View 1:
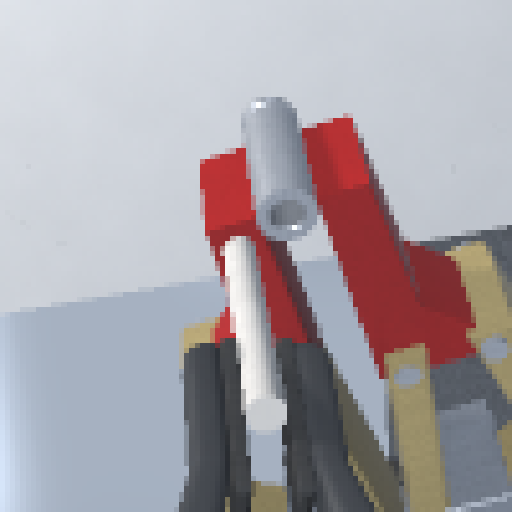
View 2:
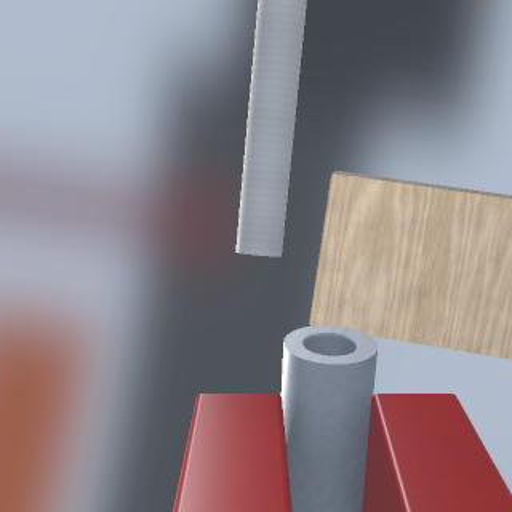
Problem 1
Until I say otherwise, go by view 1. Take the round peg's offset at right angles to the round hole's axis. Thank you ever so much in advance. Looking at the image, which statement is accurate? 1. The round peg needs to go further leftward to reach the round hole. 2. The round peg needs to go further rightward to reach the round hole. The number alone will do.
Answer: 2
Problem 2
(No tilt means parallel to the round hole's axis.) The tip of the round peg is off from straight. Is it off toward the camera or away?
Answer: away
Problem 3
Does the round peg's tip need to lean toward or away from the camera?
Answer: It needs to lean toward the camera.
